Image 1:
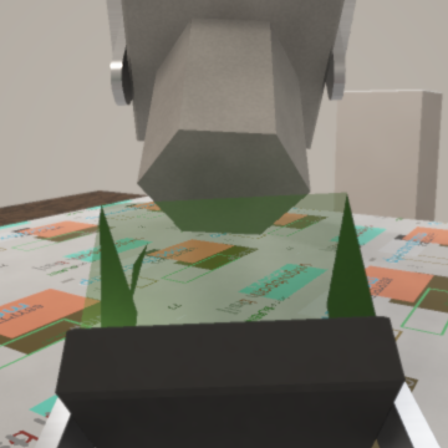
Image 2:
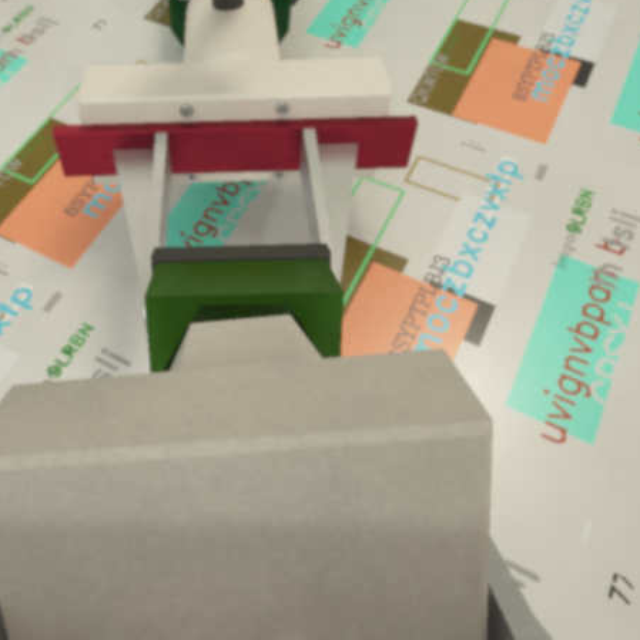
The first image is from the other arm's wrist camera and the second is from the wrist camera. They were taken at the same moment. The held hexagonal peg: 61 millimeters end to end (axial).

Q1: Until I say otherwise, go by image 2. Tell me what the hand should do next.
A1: Swing the held hexagonal peg's rear end 3 degrees to the right, pivoting on its tip. Roll it 5 degrees clockwise, as seen from its rear end. Move the held hexagonal peg 3.8 mm further from the camera. Then slide it straight in.

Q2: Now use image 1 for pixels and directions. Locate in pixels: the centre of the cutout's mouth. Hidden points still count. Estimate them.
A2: x=227, y=260

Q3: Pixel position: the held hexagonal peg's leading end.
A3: x=223, y=187

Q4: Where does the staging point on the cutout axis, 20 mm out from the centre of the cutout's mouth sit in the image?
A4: x=225, y=191

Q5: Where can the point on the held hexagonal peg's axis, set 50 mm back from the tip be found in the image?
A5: x=228, y=59

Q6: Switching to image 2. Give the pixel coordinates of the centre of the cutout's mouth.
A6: x=245, y=372

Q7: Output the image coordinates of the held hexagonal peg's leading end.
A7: x=248, y=395

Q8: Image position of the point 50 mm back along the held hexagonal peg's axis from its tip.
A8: x=244, y=576

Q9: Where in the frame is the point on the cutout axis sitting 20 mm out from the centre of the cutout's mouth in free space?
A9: x=248, y=417

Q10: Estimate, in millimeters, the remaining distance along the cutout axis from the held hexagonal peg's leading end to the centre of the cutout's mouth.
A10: 17.6 mm

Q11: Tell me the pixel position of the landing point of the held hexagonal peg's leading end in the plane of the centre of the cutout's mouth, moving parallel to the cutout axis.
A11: x=246, y=358

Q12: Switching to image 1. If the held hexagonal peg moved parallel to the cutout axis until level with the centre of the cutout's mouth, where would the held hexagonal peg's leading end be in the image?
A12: x=225, y=250
